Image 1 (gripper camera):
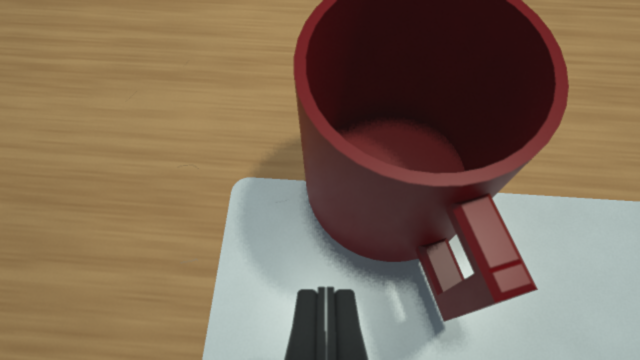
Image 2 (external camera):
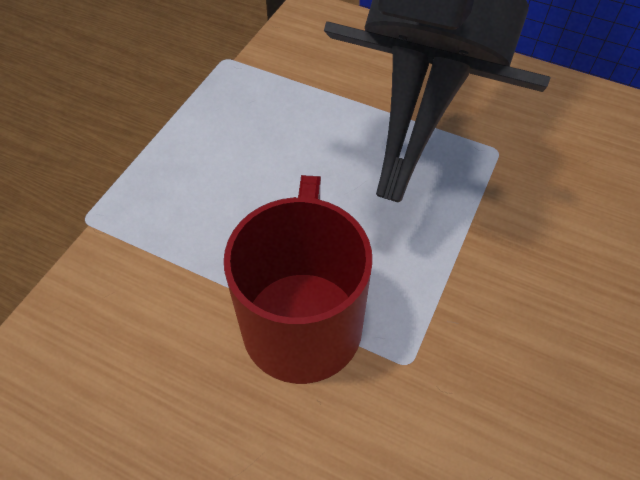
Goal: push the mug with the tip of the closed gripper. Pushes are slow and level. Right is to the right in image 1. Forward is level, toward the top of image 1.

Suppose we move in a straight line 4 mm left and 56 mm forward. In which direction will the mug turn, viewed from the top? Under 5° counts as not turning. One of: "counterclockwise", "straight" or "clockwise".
clockwise

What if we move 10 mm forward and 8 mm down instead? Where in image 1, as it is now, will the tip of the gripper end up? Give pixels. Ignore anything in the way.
(325, 278)

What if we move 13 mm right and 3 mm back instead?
(374, 322)
